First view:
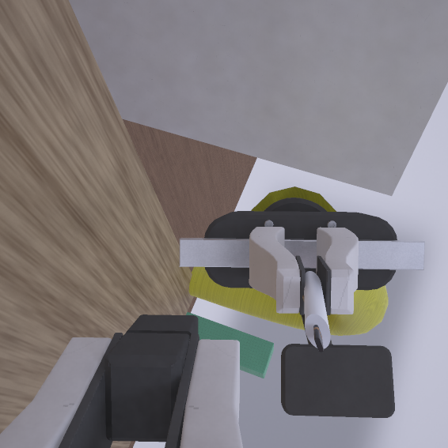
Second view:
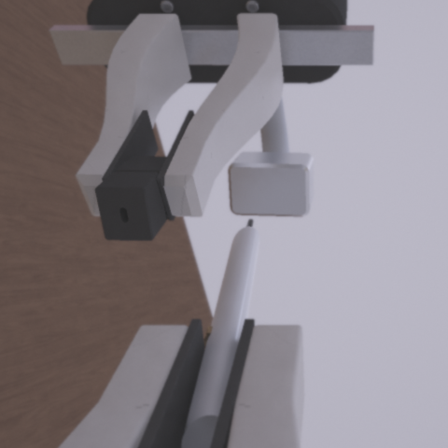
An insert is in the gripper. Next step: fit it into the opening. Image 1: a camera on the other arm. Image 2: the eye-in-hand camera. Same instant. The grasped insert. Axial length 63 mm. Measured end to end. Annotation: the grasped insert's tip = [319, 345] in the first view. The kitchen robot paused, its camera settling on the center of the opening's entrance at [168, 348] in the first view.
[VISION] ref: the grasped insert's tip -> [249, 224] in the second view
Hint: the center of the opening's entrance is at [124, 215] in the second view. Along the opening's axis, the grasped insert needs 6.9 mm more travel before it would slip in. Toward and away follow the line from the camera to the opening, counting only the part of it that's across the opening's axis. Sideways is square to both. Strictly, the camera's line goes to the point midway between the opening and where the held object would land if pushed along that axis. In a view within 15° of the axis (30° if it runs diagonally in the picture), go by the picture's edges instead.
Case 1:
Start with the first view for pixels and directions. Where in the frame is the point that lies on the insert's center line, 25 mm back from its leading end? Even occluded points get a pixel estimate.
[315, 313]
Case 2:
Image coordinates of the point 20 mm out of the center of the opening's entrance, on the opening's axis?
[183, 320]
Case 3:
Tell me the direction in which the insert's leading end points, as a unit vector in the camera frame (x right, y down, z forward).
[-0.11, 0.09, -0.99]
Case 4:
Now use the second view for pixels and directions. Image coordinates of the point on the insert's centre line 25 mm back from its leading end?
[237, 283]
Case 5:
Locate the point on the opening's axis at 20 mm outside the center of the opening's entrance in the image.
[87, 255]
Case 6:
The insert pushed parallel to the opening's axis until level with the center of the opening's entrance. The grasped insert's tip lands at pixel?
[254, 212]
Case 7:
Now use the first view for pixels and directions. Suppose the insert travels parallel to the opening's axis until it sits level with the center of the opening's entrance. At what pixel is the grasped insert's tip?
[323, 356]
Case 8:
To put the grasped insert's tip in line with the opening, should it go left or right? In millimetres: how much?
33.6 mm left
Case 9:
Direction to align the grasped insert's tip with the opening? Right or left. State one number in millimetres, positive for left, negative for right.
33.6
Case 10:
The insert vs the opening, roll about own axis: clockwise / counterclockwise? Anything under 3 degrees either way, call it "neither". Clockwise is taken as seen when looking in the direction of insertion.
clockwise
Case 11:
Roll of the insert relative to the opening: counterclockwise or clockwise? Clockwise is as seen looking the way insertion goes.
clockwise
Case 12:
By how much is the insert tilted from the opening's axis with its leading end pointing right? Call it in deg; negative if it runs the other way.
-6
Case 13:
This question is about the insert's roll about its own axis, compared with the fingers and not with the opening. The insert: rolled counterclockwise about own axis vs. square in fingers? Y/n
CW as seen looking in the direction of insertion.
no
